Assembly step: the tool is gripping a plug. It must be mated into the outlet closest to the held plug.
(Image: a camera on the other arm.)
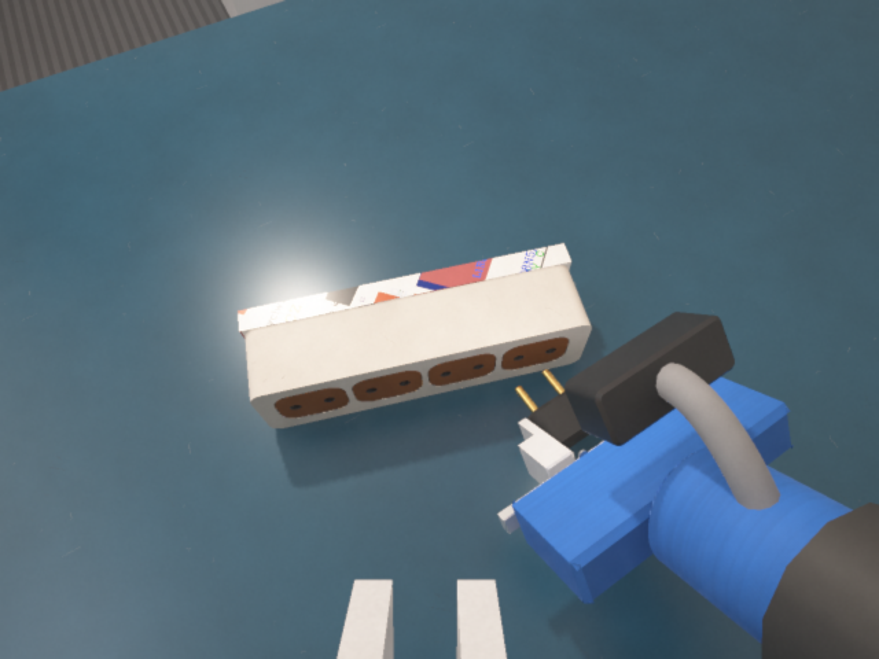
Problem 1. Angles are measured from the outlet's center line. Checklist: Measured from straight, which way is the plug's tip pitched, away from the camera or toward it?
The tip is pitched 6° toward the camera.
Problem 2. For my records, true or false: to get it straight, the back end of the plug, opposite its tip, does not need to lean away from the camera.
True
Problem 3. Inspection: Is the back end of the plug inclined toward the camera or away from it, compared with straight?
The back end is inclined 6° away from the camera.
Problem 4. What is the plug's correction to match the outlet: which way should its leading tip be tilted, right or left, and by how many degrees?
Right, 19 degrees
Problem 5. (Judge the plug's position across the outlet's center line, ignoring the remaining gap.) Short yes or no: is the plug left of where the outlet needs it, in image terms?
Yes
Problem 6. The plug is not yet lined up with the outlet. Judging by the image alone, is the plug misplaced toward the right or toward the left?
Toward the left
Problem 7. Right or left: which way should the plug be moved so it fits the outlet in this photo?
right
